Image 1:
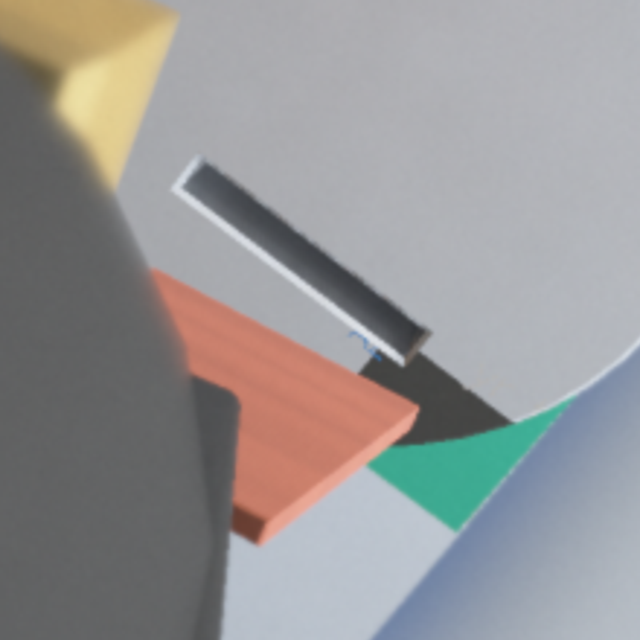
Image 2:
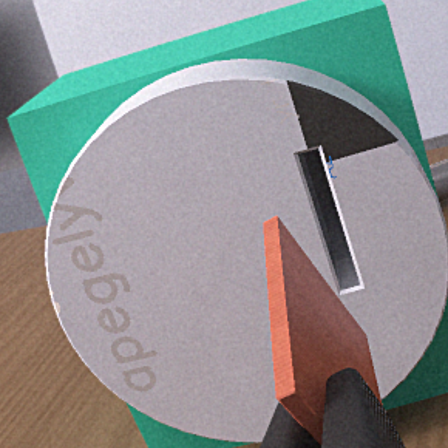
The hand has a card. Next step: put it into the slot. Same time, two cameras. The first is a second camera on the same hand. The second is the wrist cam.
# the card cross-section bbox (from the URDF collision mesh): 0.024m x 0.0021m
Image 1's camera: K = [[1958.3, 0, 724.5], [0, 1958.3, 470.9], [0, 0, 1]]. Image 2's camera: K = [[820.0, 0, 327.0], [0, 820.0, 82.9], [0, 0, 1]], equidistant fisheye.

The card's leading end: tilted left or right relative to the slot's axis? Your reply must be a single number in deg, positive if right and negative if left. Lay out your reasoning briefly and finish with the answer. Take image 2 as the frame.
Leading end at [317, 281]
10 mm back along its center line: [324, 328]
If it were straight, that would be at [319, 316]
The difference has a component of 3.8 px right
At about 8.13 px/mm, that's 3.8 / 8.13 = 0.5 mm
Its back end leans asin(0.5 / 10) = 3° that way, so its leading end points left
So: -3

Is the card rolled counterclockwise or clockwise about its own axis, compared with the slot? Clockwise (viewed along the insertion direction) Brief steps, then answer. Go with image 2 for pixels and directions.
Across its leading end, its midline runs from [310, 284] to [324, 277]
Matched to the slot, that would run from [309, 283] to [324, 279]
So it's rolled about 14° counterclockwise
So: counterclockwise

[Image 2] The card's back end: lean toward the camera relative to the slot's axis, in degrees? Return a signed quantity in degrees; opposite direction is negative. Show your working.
Leading end at [317, 281]
10 mm back along its center line: [324, 328]
If it were straight, that would be at [319, 316]
The difference has a component of 13.1 px away from the camera
At about 7.02 px/mm, that's 13.1 / 7.02 = 1.9 mm
Its back end leans asin(1.9 / 10) = 11° that way, so its leading end points toward the camera
So: -11

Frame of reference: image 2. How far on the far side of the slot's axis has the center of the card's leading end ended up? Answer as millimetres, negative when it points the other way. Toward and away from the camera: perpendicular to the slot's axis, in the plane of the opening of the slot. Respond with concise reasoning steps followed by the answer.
Image 2: leading end at [317, 281], slot at [330, 223]
Image 1: leading end at [282, 348], slot at [303, 262]
Let g be the gap along the axis, d the offset away from image 2's camera, and s the offset to the right in image 2
s ≈ -2.7 mm
In image 2 it looks 7.6 mm out along the axis: 0.38 g + 0.93 d + 0.02 s = 7.6
In image 1 it looks 6.6 mm out along the axis: 0.34 g - 0.22 d + 0.91 s = 6.6
Solving: g = 25.3 mm, d = -2.1 mm
So: -2.1
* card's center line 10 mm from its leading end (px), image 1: [233, 374]
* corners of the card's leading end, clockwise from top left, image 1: [155, 267], [420, 406], [410, 428], [146, 290]
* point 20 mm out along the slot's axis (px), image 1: [255, 329]
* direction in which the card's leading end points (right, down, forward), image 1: [0.15, -0.26, 0.95]
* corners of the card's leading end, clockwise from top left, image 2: [262, 222], [277, 214], [366, 333], [353, 340]
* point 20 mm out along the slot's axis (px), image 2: [336, 275]
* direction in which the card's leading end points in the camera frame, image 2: [-0.10, -0.38, 0.92]
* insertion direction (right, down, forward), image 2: [-0.04, -0.21, 0.98]
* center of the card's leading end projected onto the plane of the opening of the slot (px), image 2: [312, 213]
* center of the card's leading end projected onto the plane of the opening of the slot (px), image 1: [340, 260]

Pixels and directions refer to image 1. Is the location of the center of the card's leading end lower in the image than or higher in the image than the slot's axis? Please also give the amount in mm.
0.1 mm higher

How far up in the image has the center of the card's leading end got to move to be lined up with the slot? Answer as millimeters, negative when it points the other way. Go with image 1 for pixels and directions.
-0.1

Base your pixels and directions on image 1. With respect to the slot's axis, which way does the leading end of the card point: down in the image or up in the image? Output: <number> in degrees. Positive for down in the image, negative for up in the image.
7

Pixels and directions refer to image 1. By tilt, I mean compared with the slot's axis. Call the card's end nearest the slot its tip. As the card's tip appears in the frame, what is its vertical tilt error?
Tip tilted down
